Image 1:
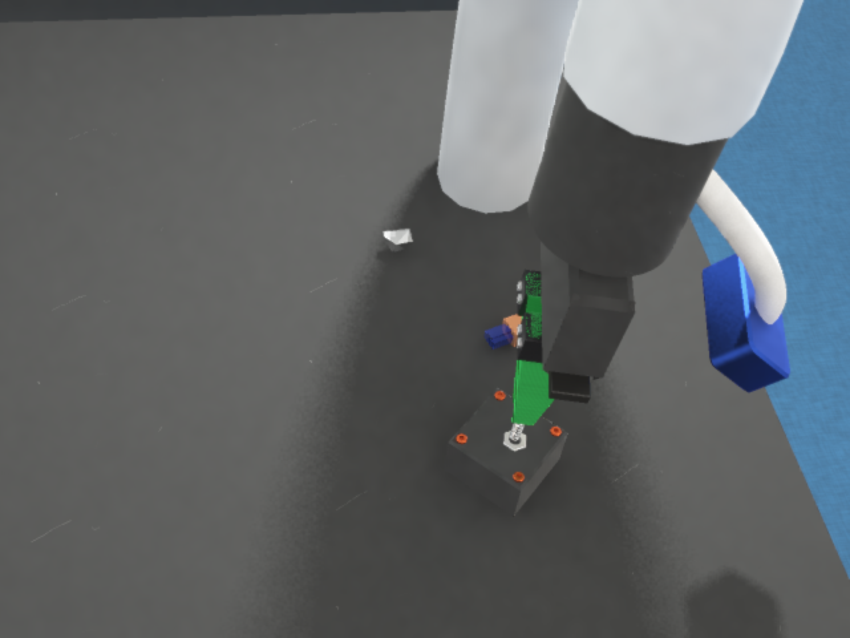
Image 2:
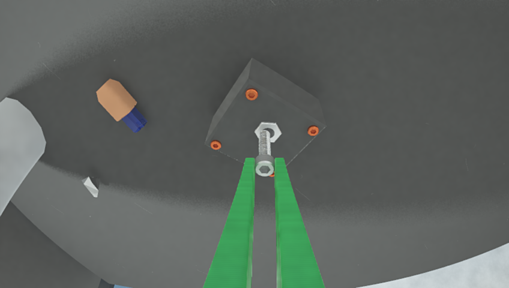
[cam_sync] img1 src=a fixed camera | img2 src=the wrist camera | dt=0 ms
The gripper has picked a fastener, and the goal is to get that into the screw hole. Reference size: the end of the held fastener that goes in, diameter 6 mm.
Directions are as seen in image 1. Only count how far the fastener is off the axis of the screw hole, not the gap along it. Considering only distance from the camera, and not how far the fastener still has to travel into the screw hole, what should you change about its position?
Move it closer to the camera
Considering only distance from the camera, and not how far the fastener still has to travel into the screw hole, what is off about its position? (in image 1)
It is too far from the camera
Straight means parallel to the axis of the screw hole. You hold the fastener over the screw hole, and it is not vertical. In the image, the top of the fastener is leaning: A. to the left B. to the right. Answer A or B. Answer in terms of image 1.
B
